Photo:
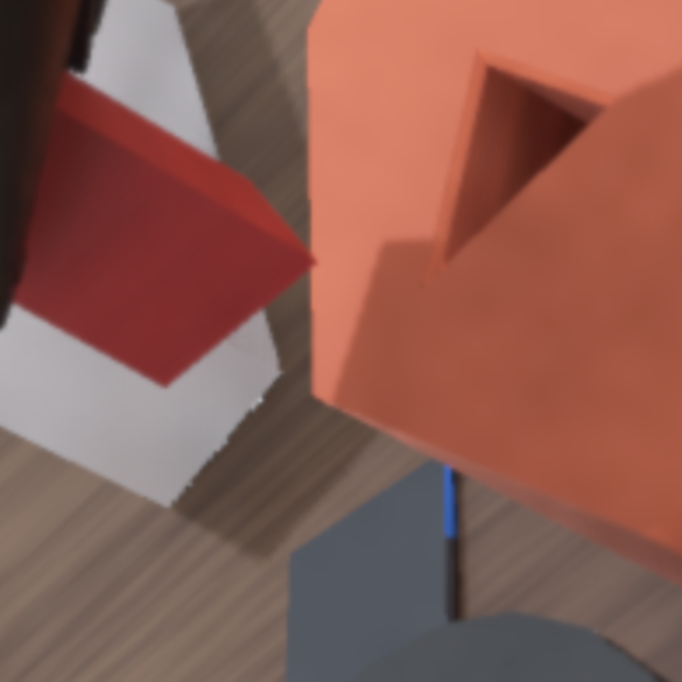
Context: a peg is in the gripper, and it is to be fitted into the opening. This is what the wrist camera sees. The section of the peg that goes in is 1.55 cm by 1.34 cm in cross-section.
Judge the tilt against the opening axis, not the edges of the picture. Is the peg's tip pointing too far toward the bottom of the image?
Yes
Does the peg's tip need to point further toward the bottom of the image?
No
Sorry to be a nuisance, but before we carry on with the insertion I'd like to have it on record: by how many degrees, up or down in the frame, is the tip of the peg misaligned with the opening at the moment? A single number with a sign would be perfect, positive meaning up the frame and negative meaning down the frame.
-2°
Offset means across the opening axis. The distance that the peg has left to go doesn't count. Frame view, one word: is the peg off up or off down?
down
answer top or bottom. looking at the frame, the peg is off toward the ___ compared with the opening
bottom
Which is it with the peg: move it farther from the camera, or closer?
Move it closer to the camera, 4.2 mm.
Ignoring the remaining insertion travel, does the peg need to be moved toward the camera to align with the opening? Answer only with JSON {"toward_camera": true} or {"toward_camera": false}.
{"toward_camera": true}
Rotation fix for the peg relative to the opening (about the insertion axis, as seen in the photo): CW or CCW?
CCW
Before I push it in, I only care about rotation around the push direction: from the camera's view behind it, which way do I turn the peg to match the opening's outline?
Counterclockwise
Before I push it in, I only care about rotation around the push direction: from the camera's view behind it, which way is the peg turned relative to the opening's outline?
Clockwise
